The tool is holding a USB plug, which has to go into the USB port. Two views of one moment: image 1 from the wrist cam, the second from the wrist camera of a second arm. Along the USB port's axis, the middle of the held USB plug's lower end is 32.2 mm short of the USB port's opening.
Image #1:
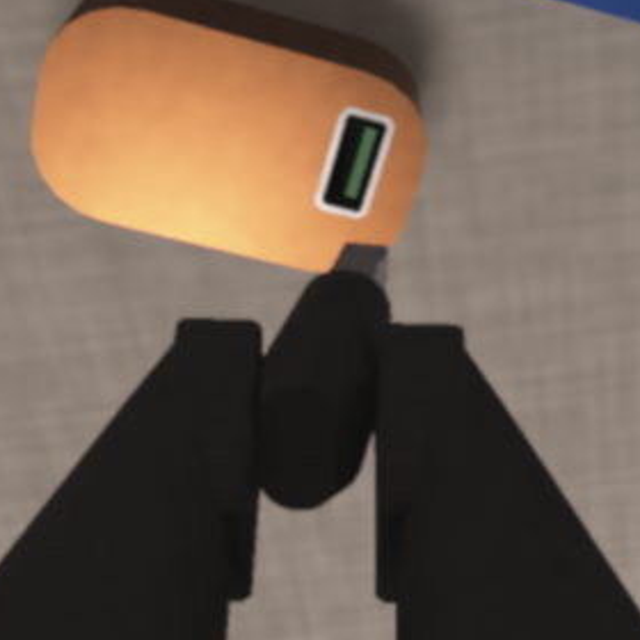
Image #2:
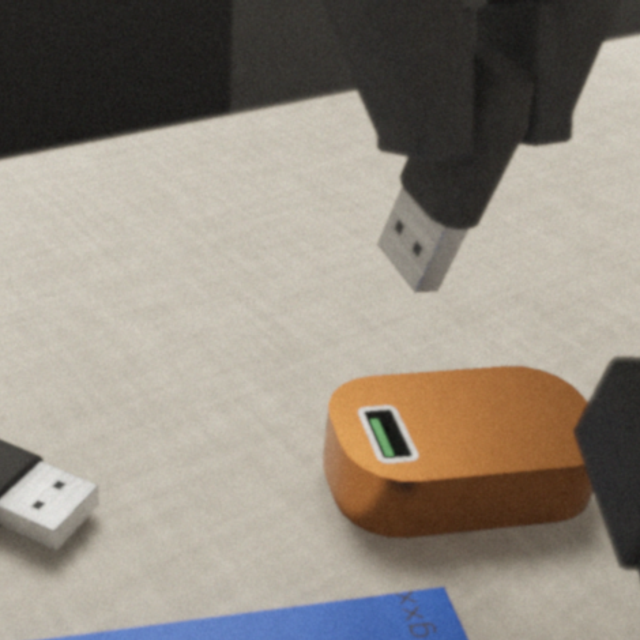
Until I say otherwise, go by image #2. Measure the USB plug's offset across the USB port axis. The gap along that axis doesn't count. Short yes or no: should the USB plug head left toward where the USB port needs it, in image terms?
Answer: No
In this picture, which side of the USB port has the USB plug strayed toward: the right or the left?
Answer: It has strayed toward the left.
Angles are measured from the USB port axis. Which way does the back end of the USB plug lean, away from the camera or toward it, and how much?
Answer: Toward the camera, 2 degrees.
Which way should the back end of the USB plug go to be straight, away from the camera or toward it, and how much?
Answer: Away from the camera, 2 degrees.
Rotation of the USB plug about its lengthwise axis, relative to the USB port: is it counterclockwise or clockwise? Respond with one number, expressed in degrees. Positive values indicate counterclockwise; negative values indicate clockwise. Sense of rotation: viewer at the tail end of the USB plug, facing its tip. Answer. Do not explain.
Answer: 14
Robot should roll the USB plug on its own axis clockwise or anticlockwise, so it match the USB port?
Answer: clockwise
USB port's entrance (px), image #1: (354, 164)
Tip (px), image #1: (364, 299)
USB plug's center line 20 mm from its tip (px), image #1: (328, 378)
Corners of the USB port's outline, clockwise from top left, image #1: (347, 112), (388, 123), (360, 213), (320, 203)
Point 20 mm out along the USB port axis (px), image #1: (355, 238)
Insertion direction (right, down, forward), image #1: [-0.05, -0.51, 0.86]
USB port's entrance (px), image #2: (387, 433)
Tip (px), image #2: (406, 268)
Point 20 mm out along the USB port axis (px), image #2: (402, 336)
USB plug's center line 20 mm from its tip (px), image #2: (459, 153)
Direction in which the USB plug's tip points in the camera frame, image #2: [-0.26, 0.75, 0.61]
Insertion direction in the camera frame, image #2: [-0.04, 0.83, 0.55]
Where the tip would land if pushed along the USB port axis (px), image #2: (381, 432)
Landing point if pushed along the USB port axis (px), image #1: (360, 168)
